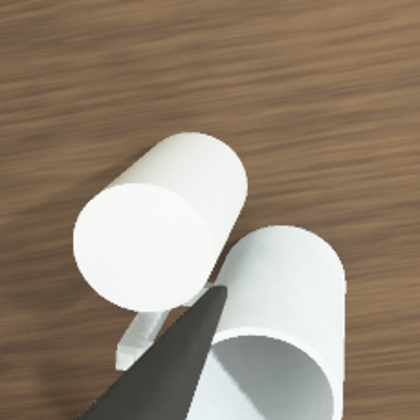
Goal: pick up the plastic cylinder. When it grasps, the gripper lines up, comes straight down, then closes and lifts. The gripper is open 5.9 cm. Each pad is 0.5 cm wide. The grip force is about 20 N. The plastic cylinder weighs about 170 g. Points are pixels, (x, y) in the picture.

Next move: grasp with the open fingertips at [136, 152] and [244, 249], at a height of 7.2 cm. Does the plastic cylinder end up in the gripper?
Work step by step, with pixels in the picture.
Way in: clear.
The fingers overlap it by 0.2 cm from their tips.
They meet a corner or a slope.
That's too steep for friction to hold.
Answer: No
